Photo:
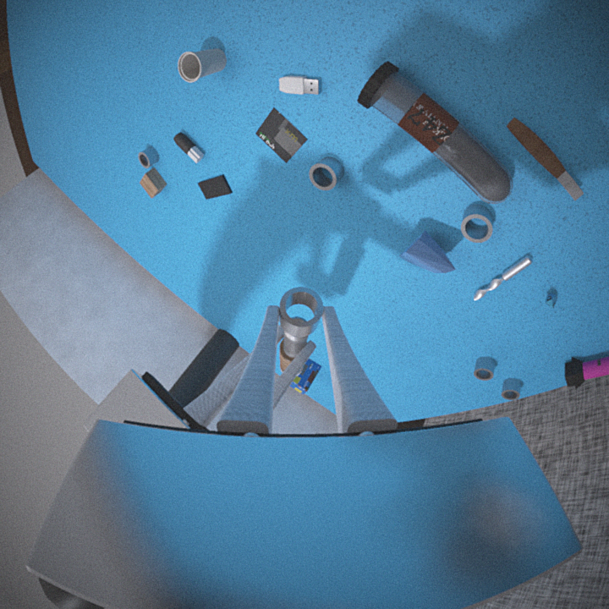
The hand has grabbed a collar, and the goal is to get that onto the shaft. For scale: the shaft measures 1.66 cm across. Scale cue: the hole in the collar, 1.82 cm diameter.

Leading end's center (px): (299, 317)
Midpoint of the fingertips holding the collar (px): (300, 311)
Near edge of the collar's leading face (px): (296, 336)
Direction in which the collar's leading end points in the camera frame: [-0.09, 0.42, 0.90]
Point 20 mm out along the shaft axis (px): (298, 316)
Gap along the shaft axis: 9.4 mm
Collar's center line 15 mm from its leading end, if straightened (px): (300, 308)
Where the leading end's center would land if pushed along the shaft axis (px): (298, 323)
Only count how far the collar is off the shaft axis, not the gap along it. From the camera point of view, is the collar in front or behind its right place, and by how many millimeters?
Behind, 3.2 mm
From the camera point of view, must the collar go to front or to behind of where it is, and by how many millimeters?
To front, 3.2 mm
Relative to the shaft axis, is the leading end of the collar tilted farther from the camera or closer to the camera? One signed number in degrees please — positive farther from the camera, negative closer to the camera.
-2
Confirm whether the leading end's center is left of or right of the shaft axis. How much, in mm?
Right, 0.5 mm
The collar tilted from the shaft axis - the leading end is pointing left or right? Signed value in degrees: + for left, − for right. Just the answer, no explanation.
1
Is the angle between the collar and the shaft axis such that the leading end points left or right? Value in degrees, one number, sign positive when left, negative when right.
1
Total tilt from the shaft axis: 2 deg
